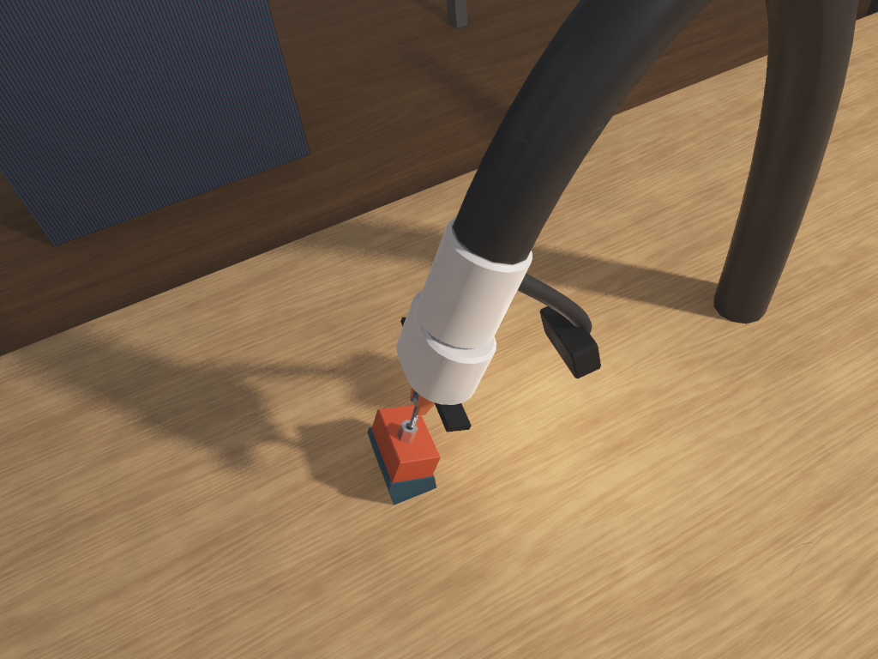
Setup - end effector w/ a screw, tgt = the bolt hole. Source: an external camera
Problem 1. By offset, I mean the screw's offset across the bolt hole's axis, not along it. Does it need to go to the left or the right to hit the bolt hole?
left
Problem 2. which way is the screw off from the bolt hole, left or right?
right
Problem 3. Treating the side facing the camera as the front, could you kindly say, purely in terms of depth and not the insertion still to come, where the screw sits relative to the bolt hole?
In front of it
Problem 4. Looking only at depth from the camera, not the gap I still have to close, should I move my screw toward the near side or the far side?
Toward the far side.
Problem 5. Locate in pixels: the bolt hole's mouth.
(409, 426)
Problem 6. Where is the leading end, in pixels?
(412, 425)
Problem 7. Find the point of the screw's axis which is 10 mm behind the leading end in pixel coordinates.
(414, 417)
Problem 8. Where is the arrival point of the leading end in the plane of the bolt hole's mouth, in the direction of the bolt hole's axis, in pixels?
(409, 431)
